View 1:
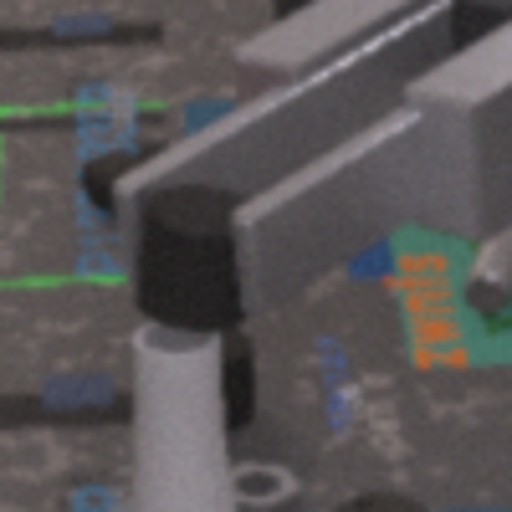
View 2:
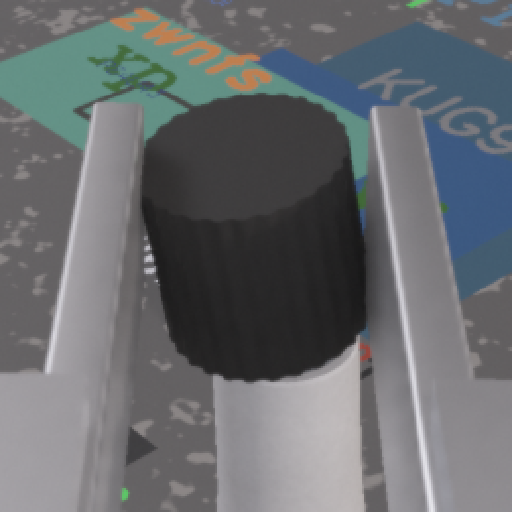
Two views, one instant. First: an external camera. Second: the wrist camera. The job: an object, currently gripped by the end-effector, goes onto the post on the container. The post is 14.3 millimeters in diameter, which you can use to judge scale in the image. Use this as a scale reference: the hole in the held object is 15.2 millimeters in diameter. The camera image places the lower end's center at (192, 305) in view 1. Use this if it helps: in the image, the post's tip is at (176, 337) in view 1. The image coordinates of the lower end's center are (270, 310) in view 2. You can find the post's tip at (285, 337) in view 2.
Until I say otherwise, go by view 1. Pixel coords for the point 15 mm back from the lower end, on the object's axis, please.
(202, 225)
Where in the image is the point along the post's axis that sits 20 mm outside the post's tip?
(171, 229)
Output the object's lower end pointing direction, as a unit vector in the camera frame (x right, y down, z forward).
[-0.04, 0.89, 0.45]
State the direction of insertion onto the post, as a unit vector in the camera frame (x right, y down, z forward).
[0.10, 0.90, 0.42]
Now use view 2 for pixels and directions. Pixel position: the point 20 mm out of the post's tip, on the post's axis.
(279, 155)
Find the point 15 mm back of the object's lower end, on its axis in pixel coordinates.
(245, 179)
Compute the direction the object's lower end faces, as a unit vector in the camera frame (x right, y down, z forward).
[0.15, 0.88, 0.45]
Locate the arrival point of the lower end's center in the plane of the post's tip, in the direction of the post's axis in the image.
(272, 356)
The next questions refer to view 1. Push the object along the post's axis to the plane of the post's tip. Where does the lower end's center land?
(193, 332)
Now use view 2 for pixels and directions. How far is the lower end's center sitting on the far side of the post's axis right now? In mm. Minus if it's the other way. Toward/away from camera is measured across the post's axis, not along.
-3
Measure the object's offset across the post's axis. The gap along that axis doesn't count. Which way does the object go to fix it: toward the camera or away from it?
Away from the camera, 3 mm.
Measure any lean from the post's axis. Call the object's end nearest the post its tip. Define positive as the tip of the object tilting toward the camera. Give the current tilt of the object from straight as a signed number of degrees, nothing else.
-5
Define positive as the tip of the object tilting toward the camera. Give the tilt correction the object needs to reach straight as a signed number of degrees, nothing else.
5
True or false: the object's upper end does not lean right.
true
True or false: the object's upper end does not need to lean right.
false
